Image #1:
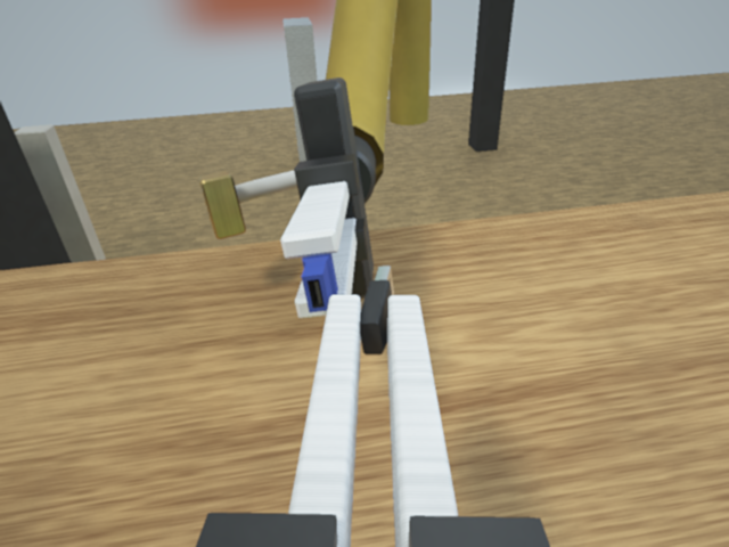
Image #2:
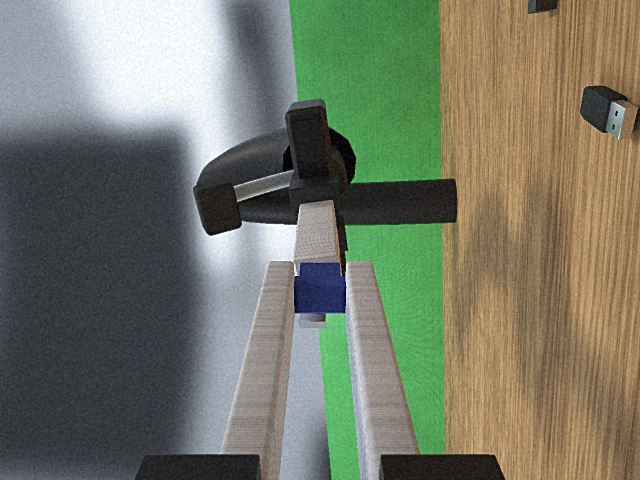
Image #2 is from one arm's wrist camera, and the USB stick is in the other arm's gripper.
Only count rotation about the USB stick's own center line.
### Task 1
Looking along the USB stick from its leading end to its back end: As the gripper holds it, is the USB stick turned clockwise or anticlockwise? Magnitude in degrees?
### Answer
8 degrees clockwise
